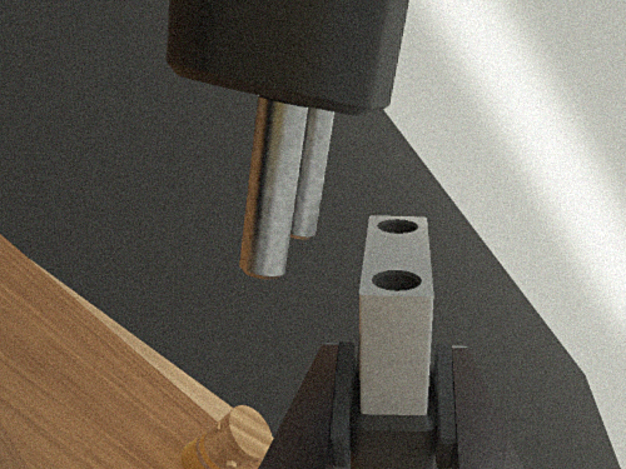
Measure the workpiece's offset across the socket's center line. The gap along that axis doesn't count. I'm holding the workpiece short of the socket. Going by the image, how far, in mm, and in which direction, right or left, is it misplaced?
14.1 mm, left
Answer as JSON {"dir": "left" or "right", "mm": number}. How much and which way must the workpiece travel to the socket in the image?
{"dir": "right", "mm": 14.1}
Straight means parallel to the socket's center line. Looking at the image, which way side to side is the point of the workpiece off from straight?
Left
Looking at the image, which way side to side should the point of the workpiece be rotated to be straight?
Right
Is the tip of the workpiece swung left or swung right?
It's swung left.
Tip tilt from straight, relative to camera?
8° toward the camera.
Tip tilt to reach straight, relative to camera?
8° away from the camera.
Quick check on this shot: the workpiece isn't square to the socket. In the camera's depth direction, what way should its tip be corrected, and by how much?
Away from the camera, 8°
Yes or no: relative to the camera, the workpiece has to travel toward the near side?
No
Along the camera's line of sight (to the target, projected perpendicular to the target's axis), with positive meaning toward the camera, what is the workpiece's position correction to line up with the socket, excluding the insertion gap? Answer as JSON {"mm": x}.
{"mm": -13.1}
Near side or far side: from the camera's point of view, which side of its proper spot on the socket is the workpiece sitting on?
Near side
